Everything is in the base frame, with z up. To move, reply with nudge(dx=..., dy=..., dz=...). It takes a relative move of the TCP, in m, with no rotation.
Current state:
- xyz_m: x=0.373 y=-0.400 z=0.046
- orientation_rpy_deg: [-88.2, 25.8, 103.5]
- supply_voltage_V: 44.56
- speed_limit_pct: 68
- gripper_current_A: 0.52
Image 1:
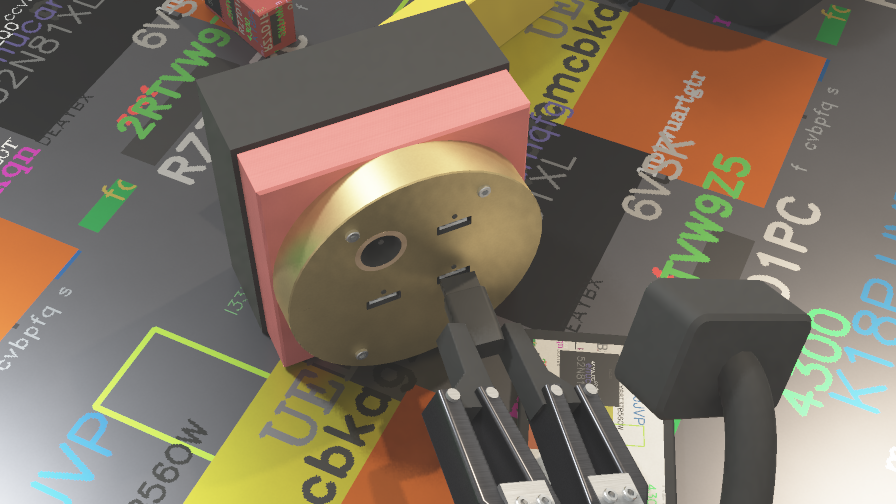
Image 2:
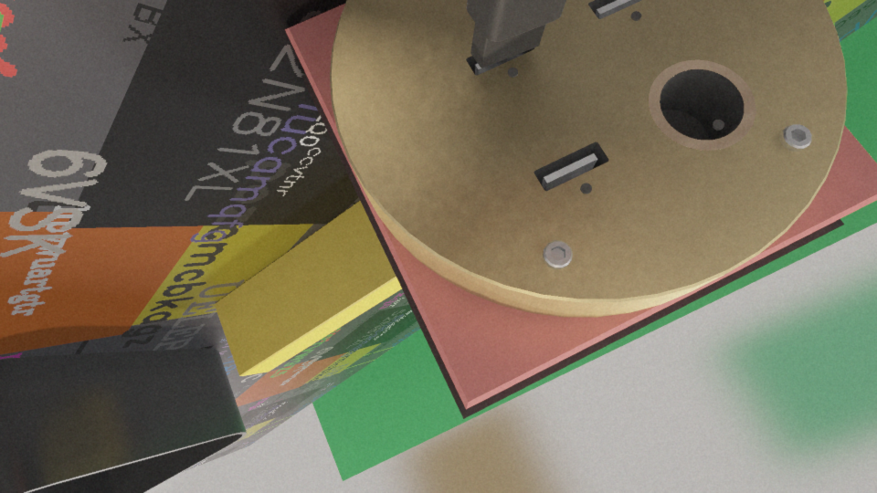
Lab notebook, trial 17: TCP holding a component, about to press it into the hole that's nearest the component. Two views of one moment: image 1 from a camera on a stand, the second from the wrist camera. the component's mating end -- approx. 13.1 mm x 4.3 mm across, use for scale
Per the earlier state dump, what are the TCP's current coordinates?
x=0.373 y=-0.400 z=0.046
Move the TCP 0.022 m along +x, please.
nudge(dx=0.022, dy=0.000, dz=0.000)
